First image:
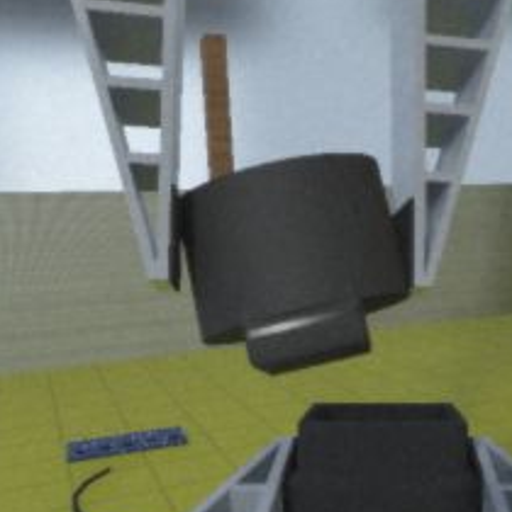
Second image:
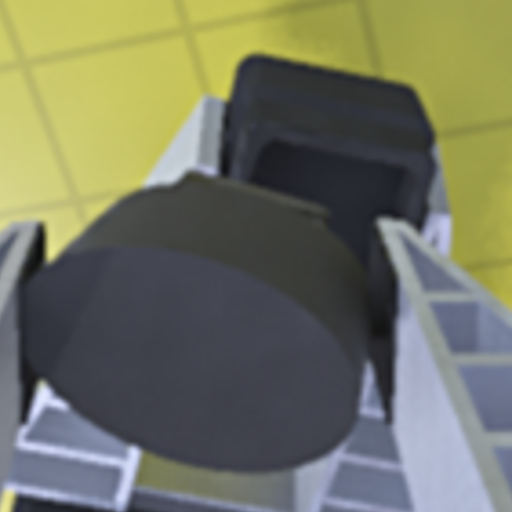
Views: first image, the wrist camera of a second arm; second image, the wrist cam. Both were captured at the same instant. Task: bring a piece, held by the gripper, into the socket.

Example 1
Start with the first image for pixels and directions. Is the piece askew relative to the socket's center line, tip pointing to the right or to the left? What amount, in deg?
Right, 13°

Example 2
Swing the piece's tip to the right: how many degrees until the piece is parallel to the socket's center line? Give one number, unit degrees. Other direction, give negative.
-13

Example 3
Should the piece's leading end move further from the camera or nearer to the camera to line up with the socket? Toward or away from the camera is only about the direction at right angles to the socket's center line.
Further

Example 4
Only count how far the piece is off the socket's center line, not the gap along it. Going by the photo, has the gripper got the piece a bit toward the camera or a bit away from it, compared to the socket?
A bit toward the camera, 1.3 mm.

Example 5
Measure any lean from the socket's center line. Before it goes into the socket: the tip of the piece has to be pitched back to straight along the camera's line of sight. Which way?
Away from the lens

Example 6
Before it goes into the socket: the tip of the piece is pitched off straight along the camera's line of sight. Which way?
Toward the lens

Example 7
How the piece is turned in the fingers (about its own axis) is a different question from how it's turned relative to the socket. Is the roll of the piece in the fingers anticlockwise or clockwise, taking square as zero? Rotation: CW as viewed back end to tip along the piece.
Clockwise

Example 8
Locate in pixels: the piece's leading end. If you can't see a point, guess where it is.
[316, 359]

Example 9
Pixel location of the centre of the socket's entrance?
[382, 411]

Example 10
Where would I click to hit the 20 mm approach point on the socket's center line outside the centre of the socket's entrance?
[382, 292]

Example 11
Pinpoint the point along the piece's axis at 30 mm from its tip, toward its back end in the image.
[279, 191]

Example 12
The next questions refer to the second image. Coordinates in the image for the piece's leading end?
[241, 255]

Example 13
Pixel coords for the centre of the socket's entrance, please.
[322, 225]

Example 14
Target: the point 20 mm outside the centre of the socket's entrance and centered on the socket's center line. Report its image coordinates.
[336, 311]

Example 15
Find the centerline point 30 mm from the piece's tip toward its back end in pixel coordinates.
[186, 354]

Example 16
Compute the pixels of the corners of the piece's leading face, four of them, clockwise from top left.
[190, 169], [326, 209], [292, 342], [159, 299]

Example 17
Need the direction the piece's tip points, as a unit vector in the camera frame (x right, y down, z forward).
[0.19, -0.08, 0.98]

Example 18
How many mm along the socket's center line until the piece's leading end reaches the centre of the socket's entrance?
8.7 mm

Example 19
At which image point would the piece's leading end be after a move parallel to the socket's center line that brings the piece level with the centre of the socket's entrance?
[240, 221]

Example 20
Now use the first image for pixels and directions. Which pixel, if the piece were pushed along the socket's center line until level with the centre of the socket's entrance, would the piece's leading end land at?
[316, 412]

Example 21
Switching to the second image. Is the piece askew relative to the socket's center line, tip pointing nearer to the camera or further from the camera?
Further

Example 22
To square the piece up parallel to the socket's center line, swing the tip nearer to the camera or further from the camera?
Nearer
